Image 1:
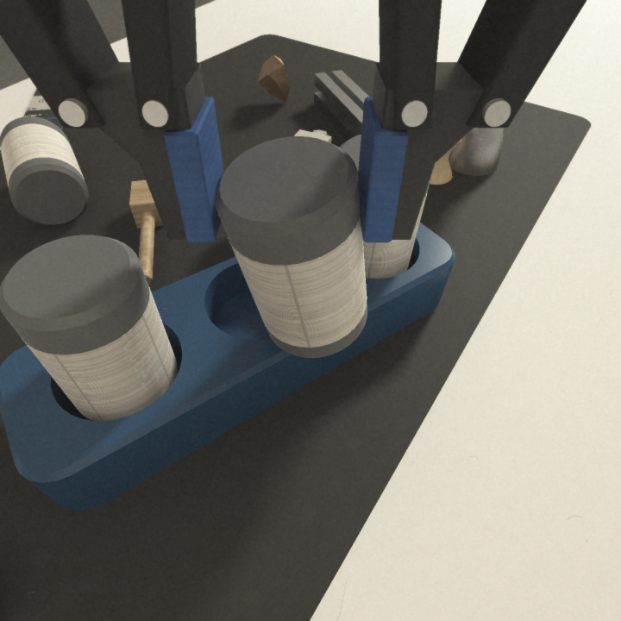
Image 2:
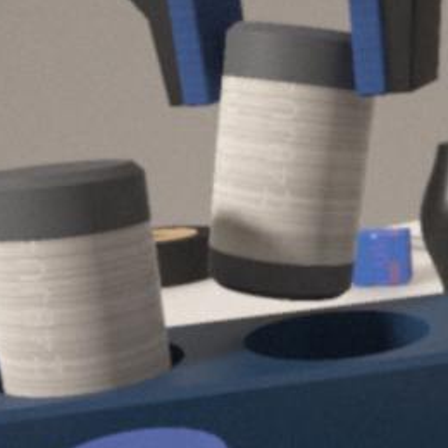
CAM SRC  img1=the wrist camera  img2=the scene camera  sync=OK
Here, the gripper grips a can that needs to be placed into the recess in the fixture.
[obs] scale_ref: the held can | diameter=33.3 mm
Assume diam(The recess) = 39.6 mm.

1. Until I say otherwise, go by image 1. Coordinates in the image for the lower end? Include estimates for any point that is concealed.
(316, 316)
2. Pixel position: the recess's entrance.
(259, 296)
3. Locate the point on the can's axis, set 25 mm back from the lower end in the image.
(304, 266)
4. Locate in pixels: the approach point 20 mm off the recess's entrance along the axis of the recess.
(255, 254)
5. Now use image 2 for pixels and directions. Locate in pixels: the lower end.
(278, 286)
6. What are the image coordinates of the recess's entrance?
(335, 333)
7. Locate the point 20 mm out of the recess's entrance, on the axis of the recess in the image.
(328, 239)
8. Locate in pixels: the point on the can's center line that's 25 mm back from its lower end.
(290, 177)
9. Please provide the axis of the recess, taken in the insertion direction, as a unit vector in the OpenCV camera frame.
[0.08, 0.95, 0.30]
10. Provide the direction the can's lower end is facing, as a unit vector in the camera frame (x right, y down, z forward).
[-0.11, 0.95, 0.28]
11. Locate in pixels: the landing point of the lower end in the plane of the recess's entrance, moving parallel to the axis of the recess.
(281, 313)
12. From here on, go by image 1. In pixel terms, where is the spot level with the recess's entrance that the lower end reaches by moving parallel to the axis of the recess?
(315, 328)
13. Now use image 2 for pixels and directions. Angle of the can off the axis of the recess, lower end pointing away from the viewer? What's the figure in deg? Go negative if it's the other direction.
-1
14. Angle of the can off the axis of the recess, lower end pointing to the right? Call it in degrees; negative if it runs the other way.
-11
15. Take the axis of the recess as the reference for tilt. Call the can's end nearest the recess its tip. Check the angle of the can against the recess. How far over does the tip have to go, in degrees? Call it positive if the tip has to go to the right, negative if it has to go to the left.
+11°
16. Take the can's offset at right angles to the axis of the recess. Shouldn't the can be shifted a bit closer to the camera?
Yes
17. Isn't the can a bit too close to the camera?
No
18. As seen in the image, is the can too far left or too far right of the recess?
Too far left
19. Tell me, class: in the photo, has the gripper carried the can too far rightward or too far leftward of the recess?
It has carried it too far leftward.
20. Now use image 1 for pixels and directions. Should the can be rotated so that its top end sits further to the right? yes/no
yes
